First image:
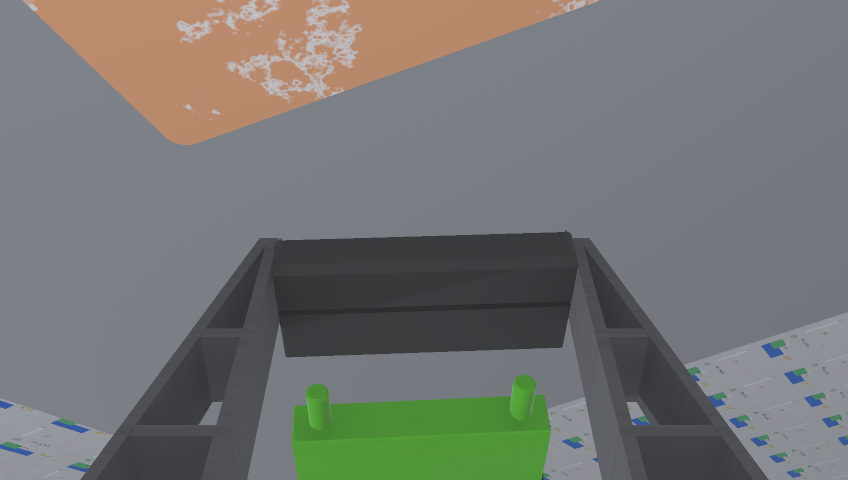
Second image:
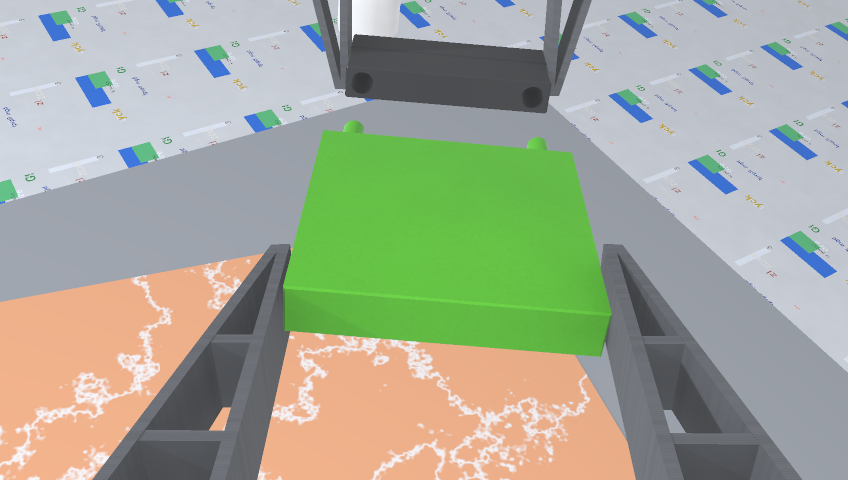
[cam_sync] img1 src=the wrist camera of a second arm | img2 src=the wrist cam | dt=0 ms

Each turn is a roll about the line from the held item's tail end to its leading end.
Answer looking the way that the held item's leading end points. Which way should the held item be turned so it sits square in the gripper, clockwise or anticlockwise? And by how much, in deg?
anticlockwise, 6°
